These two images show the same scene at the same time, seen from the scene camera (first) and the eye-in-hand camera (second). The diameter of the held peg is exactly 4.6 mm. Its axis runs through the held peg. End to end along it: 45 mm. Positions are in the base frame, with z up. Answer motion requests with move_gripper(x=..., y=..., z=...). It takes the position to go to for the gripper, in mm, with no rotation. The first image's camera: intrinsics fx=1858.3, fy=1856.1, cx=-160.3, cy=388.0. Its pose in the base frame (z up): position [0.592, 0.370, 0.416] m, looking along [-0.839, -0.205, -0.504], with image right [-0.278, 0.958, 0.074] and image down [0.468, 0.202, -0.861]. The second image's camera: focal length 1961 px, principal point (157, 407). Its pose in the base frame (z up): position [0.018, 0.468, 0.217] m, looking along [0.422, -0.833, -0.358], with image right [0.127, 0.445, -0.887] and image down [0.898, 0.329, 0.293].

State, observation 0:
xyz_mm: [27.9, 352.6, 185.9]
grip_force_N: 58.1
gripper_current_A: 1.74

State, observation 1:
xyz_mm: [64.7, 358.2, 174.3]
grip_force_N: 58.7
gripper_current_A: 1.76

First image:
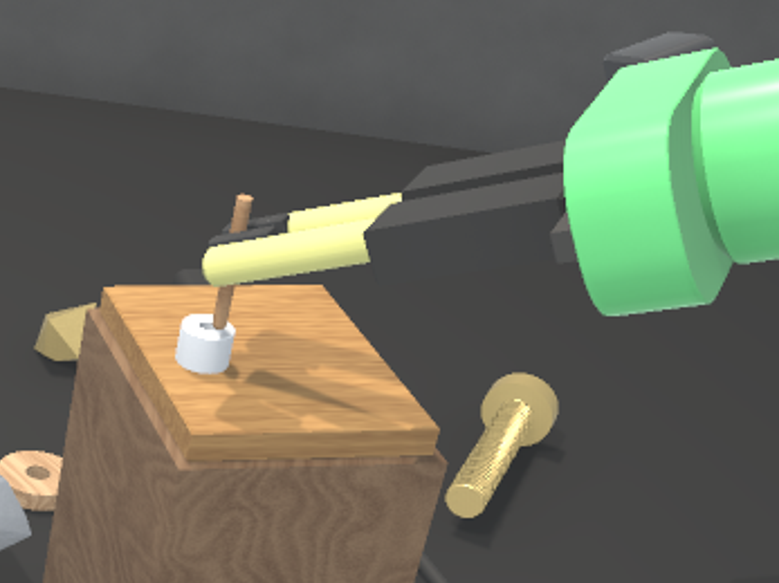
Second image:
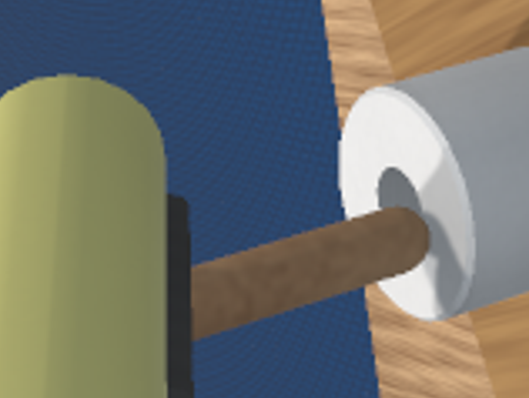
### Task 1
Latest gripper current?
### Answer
1.76 A
